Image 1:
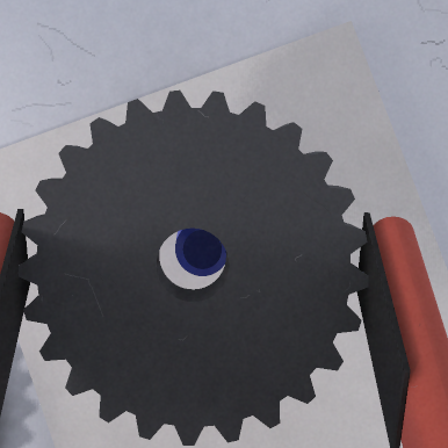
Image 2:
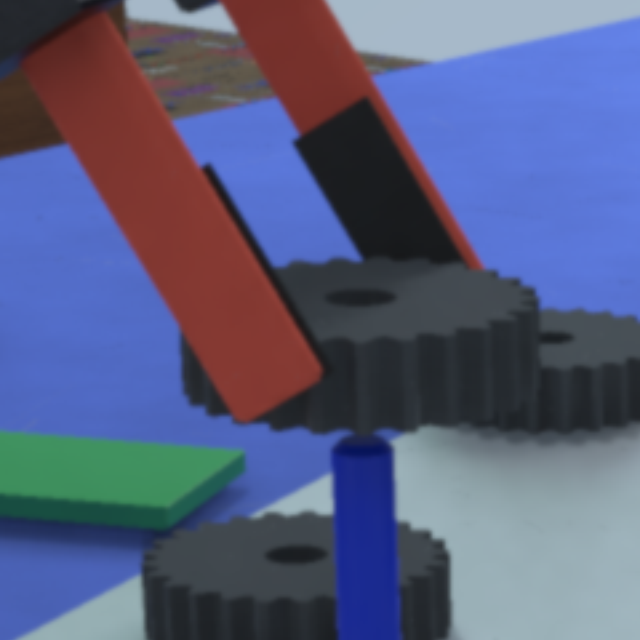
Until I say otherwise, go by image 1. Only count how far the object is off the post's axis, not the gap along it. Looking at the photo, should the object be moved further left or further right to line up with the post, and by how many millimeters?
Further right, 2 mm

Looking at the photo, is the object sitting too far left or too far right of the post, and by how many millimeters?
Too far left, 2 mm

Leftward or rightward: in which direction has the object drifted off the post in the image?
Leftward
